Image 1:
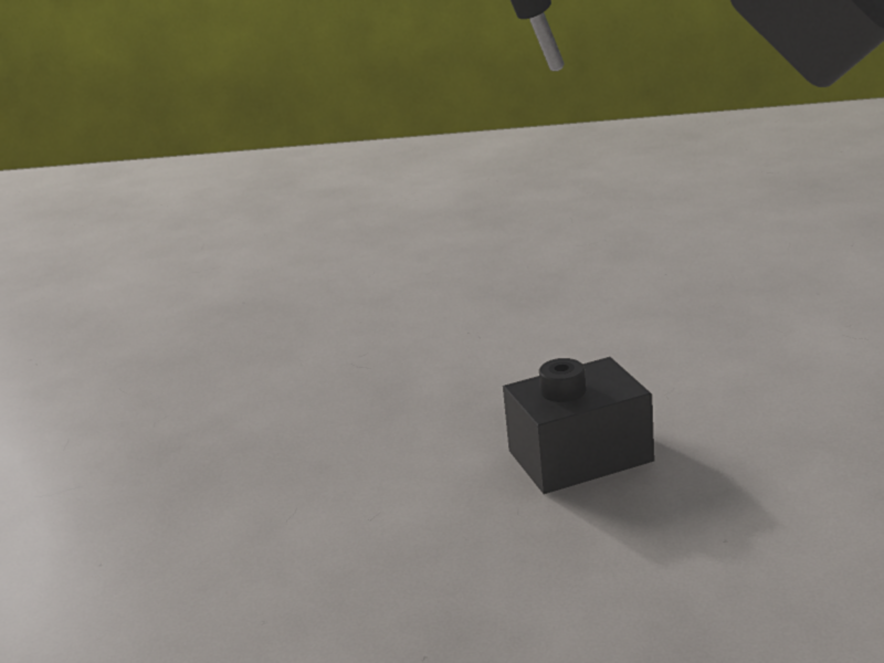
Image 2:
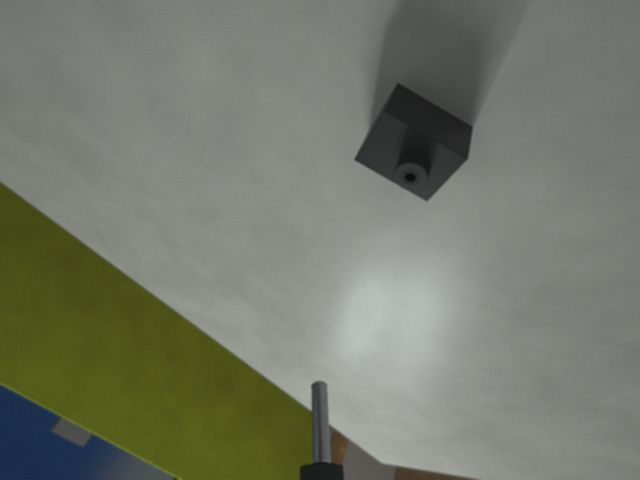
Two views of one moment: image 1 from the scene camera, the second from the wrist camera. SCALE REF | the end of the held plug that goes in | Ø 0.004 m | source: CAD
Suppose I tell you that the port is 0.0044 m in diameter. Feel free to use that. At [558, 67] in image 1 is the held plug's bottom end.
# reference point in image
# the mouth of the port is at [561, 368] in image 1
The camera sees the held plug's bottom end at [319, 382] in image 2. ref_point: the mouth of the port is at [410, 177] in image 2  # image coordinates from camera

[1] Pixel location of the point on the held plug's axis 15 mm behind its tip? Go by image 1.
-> [538, 19]

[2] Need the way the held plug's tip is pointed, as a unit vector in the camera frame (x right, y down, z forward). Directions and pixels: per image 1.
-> [0.40, 0.71, 0.59]

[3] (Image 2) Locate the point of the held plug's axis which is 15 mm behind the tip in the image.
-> [321, 451]

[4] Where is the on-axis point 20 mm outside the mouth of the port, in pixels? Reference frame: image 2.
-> [399, 210]

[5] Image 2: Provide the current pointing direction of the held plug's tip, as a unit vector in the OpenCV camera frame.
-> [-0.02, -0.77, 0.64]

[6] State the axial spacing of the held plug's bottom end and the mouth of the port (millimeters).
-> 88.4 mm

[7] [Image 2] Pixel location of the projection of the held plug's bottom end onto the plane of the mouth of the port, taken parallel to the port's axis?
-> [394, 172]

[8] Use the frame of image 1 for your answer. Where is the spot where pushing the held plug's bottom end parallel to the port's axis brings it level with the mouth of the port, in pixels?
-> [577, 360]

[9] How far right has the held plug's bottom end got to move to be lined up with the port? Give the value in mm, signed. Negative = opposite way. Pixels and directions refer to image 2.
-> 6.2

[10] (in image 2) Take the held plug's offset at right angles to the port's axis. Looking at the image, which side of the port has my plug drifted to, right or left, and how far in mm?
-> Left, 6.2 mm

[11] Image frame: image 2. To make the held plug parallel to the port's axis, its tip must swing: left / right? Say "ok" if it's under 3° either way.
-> right

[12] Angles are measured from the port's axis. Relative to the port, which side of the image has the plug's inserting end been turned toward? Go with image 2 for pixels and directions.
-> Left

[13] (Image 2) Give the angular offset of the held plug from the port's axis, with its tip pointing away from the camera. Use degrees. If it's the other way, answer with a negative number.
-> 0

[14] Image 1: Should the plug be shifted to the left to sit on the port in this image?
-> Yes

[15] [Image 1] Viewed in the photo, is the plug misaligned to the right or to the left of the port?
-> Right
